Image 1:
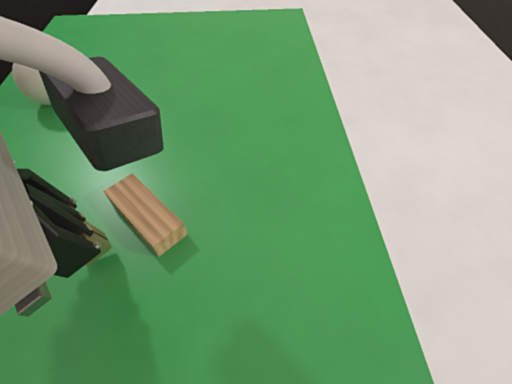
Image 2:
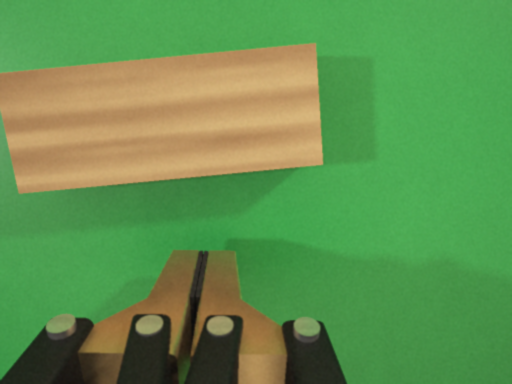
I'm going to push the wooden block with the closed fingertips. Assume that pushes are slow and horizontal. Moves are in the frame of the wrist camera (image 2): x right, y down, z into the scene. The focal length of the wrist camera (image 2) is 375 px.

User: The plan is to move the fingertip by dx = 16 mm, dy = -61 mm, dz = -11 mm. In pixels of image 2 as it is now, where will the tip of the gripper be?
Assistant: (270, 25)

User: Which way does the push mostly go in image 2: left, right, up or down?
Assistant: up

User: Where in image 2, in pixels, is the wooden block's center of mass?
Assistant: (170, 120)

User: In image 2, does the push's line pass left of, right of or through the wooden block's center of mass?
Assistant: Right of it

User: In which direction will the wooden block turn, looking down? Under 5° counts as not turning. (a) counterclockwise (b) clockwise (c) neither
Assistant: a

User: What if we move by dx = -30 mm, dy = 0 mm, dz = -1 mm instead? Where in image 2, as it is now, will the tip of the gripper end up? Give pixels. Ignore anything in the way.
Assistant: (85, 284)
